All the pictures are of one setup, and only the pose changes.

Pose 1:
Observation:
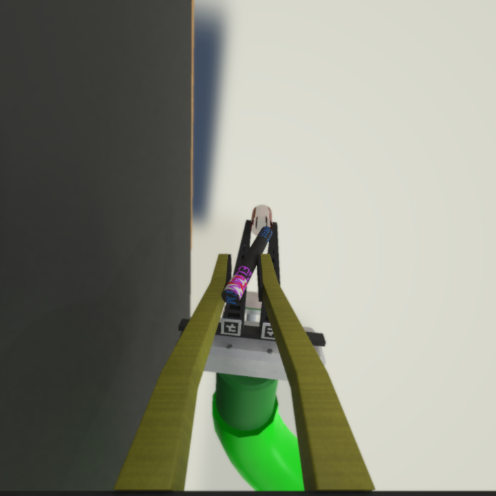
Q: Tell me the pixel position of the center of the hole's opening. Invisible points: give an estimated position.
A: (261, 226)

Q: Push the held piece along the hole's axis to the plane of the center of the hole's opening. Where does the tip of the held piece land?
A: (266, 228)

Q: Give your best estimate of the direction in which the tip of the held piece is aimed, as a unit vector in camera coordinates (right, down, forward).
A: [0.31, -0.47, 0.83]

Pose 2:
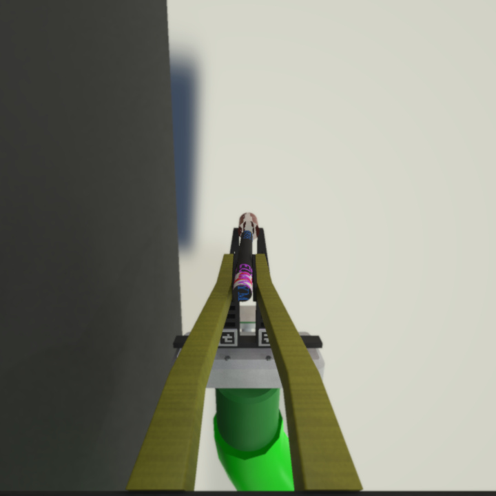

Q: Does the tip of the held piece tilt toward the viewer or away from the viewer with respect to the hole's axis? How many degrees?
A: 0.1° away

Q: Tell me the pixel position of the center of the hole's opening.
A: (248, 231)

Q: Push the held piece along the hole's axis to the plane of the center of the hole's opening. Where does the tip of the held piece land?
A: (246, 231)

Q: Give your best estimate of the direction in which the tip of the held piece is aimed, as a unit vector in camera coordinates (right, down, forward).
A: [0.04, -0.40, 0.91]

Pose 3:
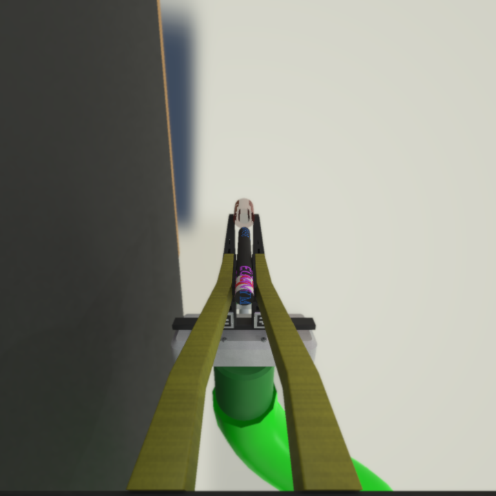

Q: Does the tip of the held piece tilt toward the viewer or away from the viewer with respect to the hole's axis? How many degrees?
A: 2.1° away

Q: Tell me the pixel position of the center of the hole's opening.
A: (243, 218)

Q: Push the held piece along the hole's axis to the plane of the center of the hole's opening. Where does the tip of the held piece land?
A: (244, 225)

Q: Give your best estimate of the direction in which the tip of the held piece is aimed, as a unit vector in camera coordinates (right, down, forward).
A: [0.00, -0.46, 0.89]

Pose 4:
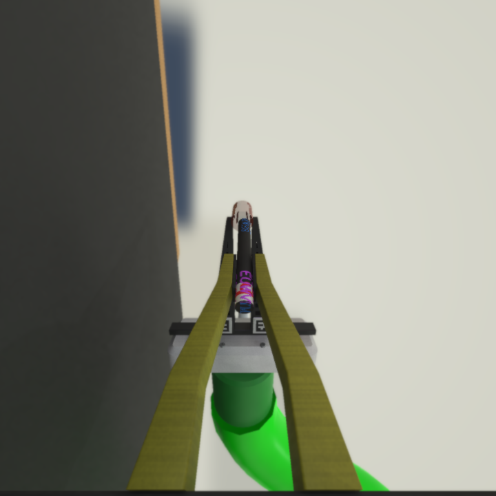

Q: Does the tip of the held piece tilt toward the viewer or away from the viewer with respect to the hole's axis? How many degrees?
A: 8.5° toward

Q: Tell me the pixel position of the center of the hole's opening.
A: (242, 221)

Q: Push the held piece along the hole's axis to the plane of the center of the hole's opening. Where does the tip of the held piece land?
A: (244, 219)

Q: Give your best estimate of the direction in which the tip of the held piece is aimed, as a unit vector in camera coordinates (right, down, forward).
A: [0.00, -0.62, 0.79]
